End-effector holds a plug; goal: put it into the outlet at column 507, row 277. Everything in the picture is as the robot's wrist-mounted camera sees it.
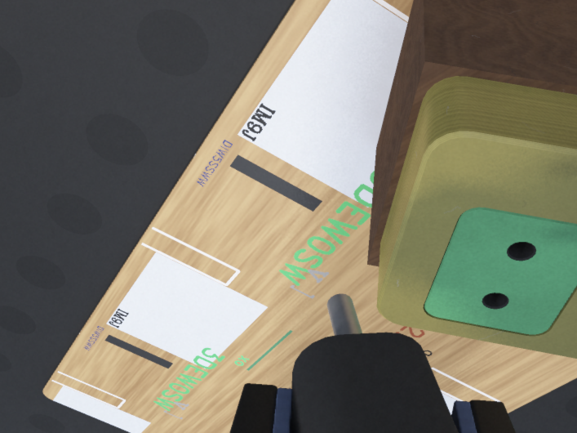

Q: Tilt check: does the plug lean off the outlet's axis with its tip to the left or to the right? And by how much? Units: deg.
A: 17° left
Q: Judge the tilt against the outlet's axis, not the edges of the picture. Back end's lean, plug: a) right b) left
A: a
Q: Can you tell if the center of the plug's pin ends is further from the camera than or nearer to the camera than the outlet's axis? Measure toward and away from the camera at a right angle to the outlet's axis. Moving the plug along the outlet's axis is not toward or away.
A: Nearer
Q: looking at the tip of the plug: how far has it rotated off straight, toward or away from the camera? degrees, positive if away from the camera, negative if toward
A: +11°
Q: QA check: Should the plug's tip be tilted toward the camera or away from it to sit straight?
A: The tip should be tilted 11° toward the camera.
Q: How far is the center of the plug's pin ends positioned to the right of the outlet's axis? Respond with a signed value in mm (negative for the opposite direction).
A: -34.8
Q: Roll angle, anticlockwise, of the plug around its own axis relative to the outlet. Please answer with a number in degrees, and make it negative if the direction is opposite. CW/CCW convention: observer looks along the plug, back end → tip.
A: +5
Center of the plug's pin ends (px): (335, 345)
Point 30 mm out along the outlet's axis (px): (523, 385)
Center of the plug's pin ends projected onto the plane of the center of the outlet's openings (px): (353, 185)
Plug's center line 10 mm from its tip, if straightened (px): (330, 396)
